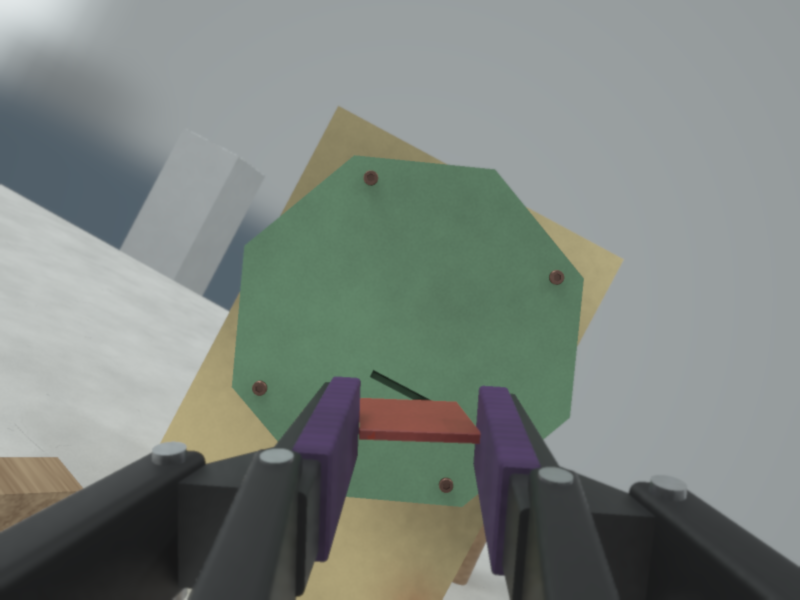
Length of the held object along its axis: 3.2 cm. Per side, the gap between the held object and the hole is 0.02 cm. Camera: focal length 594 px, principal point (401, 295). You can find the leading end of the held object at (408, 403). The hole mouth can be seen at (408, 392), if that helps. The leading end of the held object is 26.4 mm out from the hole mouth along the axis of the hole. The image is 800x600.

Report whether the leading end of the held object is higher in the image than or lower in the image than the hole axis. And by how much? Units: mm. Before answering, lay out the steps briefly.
Leading end at (408, 403), hole at (408, 392)
Gap along the axis ≈ 26.4 mm
Pushed straight in, it lands at (405, 385)
Its miss has a component of 6.9 px toward the top of the picture
Scale that way ≈ 3.39 px/mm
Offset = 6.9 / 3.39 = 2.0 mm
So: 2.0 mm higher
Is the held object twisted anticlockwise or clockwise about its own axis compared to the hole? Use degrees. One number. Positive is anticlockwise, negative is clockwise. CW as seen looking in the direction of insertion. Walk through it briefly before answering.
Across its leading end, its midline runs from (360, 401) to (456, 405)
Matched to the hole, that would run from (365, 381) to (450, 425)
So it's rolled about 25° anticlockwise
So: 25
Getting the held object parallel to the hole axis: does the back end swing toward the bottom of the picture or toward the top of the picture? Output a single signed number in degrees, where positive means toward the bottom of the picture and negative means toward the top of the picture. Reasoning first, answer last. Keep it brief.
Leading end at (408, 403)
30 mm back along its center line: (419, 434)
If it were straight, that would be at (413, 434)
The difference has a component of 0.2 px toward the bottom of the picture
At about 5.01 px/mm, that's 0.2 / 5.01 = 0.0 mm
Its back end leans asin(0.0 / 30) = 0° that way
So: 0
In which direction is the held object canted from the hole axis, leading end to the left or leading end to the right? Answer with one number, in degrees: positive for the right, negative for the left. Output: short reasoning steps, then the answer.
Leading end at (408, 403)
30 mm back along its center line: (419, 434)
If it were straight, that would be at (413, 434)
The difference has a component of 6.2 px to the right
At about 5.03 px/mm, that's 6.2 / 5.03 = 1.2 mm
Its back end leans asin(1.2 / 30) = 2° that way, so its leading end points to the left
So: -2
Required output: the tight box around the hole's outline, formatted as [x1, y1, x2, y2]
[369, 369, 446, 415]
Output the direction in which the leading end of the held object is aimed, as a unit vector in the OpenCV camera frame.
[-0.06, -0.02, 1.00]
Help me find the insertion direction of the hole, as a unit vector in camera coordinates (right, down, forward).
[-0.02, -0.02, 1.00]
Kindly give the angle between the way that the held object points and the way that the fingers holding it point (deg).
10
